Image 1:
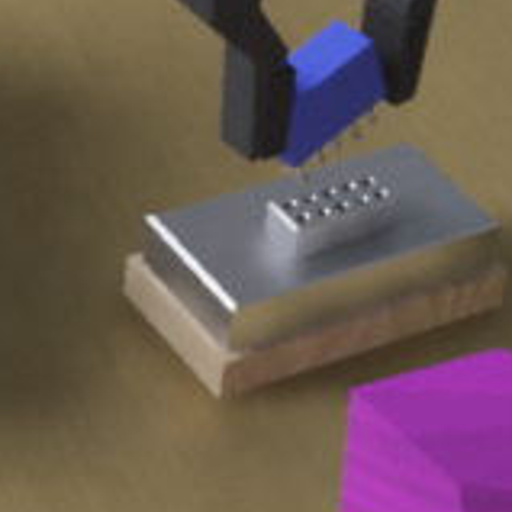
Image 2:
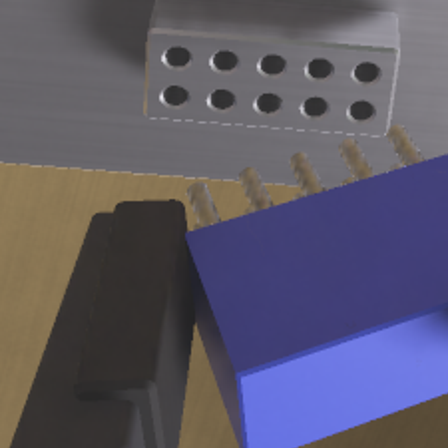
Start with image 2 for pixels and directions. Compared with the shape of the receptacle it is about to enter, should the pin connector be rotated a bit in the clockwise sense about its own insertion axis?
Yes
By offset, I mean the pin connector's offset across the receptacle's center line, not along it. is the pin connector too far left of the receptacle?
no
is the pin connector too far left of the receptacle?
no
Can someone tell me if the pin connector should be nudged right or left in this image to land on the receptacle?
It should be nudged left.
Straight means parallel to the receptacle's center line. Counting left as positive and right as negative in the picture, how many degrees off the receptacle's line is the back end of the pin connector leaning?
-21°
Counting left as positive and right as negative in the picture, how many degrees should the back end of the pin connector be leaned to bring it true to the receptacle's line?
21°
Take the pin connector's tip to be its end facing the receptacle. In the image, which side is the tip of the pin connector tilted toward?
Left
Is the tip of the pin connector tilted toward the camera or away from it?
toward
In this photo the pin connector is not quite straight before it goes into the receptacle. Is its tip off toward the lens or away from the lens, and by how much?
Toward the lens, 2°
